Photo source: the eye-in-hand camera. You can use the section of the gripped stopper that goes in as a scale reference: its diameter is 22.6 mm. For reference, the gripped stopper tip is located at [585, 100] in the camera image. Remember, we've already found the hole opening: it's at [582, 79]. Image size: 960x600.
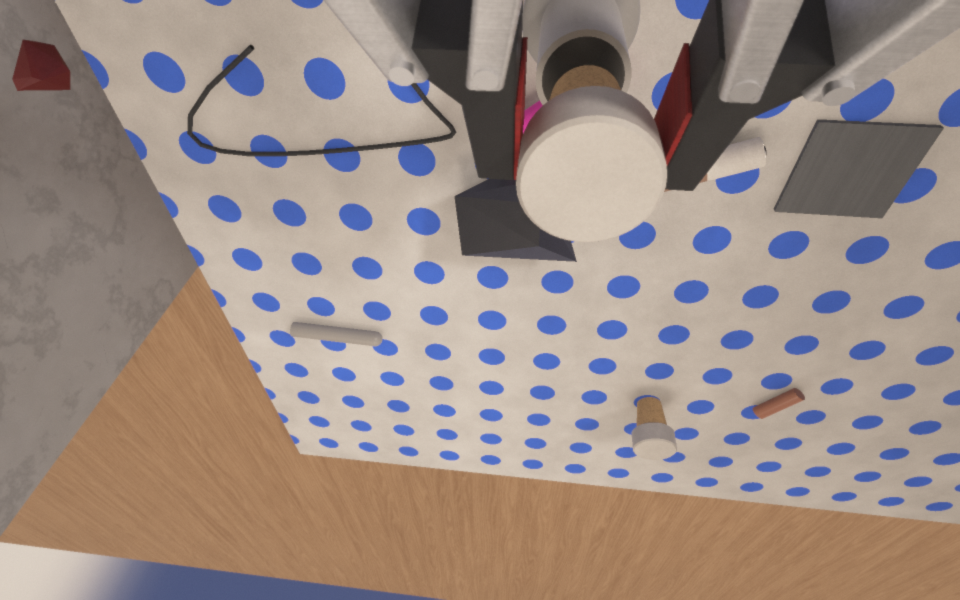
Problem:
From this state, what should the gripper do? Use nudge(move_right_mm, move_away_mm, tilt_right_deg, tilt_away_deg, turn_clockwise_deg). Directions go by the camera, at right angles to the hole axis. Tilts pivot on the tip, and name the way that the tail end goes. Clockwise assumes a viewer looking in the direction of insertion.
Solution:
nudge(-0.3, 0.0, 0, 0, 0)
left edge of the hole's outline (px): [542, 85]
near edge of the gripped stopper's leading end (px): [583, 65]
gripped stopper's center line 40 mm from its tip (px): [589, 184]
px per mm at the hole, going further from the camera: 3.5
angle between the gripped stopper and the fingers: 66°
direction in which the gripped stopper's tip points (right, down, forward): [0.12, -0.72, 0.69]
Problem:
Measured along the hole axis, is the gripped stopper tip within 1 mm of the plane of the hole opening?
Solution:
no
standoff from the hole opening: 13 mm
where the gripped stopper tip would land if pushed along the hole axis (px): [583, 79]
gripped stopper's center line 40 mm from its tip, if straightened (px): [589, 183]
